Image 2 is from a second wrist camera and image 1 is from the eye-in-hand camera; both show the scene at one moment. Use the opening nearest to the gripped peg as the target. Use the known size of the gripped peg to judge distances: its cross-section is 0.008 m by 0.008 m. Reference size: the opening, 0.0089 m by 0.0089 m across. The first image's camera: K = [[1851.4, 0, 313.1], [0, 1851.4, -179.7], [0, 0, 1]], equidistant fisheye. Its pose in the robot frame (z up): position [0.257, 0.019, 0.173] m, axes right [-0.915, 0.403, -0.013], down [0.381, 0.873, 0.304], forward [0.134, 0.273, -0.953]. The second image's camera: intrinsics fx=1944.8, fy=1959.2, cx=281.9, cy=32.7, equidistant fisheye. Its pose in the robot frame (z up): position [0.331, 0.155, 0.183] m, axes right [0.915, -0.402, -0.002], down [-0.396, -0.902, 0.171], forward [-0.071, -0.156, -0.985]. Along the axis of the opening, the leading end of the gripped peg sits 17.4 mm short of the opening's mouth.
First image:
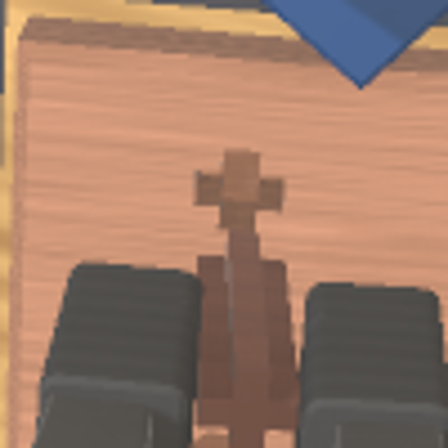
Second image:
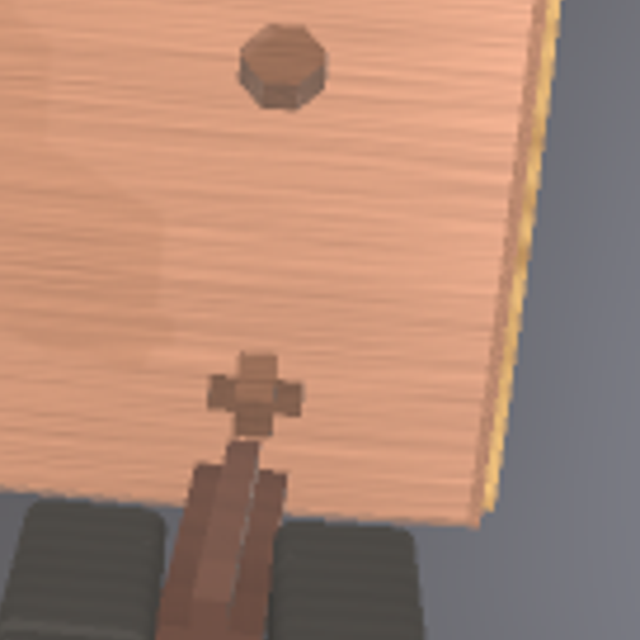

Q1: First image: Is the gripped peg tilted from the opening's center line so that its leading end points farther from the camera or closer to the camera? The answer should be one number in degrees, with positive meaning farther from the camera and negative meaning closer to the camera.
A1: 0
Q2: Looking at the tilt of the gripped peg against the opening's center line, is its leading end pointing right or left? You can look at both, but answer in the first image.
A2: Left
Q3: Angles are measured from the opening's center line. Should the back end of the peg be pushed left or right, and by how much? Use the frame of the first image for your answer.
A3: Left, 4°
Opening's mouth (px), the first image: (239, 191)
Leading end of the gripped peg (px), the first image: (240, 270)
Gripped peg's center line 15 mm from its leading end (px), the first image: (245, 349)
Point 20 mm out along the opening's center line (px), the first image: (229, 279)
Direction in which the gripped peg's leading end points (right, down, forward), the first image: [-0.06, -0.21, 0.98]
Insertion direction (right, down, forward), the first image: [0.01, -0.20, 0.98]
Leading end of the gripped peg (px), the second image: (241, 481)
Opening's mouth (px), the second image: (255, 395)
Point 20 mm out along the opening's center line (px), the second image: (249, 500)
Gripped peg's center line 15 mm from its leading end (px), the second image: (222, 570)
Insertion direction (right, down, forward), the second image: [0.01, -0.27, 0.96]
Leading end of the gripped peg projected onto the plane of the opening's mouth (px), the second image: (246, 391)
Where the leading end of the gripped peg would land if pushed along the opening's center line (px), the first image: (247, 195)
